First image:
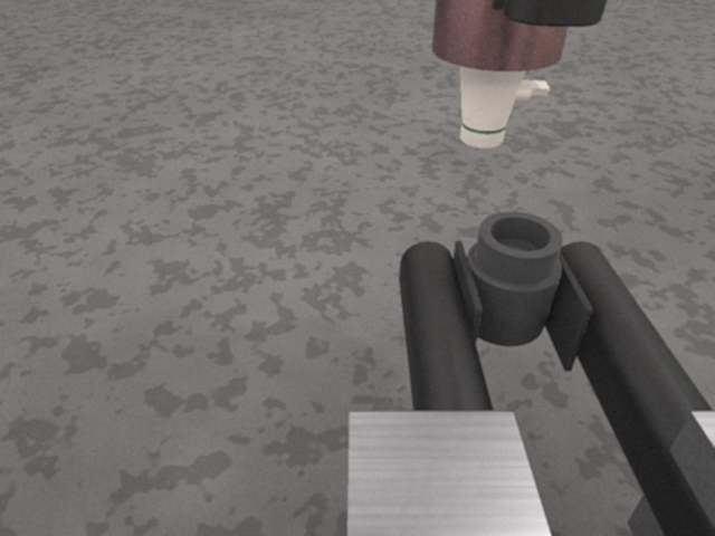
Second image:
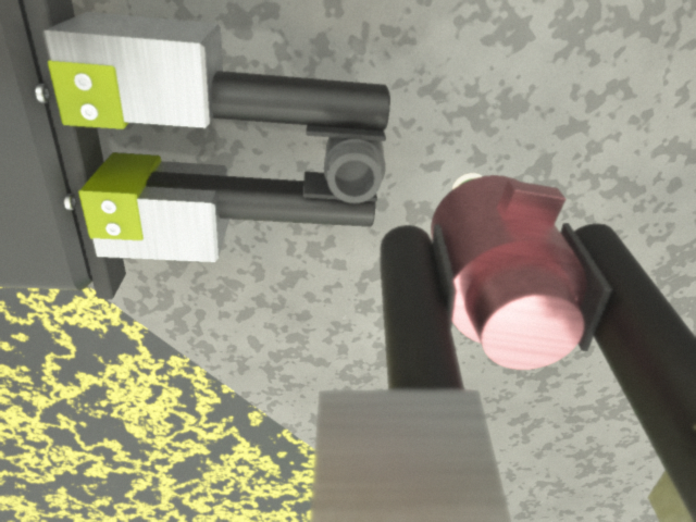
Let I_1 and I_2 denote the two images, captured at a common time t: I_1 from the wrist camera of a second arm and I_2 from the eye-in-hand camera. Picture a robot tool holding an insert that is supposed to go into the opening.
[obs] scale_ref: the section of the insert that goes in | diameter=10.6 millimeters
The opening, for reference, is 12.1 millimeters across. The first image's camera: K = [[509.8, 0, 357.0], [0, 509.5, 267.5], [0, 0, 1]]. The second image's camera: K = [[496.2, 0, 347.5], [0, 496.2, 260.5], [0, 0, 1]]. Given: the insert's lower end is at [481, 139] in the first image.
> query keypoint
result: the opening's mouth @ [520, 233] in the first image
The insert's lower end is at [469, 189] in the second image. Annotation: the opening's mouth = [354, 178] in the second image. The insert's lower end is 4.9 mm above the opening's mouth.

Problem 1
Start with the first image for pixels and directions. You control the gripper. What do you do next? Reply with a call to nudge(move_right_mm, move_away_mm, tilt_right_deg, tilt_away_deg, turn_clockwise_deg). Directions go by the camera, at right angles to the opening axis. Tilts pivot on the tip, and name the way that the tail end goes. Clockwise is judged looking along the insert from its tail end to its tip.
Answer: nudge(12.3, -31.8, 0, 0, 0)
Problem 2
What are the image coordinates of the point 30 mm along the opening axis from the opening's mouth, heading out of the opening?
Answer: [555, 86]
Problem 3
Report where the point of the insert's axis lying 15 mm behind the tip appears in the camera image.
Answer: [490, 78]
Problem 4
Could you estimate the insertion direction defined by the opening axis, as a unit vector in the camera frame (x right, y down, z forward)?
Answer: [0.00, 0.78, 0.63]
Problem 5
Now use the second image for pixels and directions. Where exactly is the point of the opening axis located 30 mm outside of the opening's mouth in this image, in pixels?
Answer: [354, 229]
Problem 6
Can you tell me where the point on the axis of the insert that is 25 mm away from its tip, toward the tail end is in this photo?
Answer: [488, 233]
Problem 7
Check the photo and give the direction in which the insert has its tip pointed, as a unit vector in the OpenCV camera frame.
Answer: [0.01, -0.57, 0.82]
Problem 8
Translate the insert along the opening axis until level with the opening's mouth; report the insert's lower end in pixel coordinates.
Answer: [466, 182]
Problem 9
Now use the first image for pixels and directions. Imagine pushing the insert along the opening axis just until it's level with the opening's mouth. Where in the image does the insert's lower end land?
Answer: [478, 157]
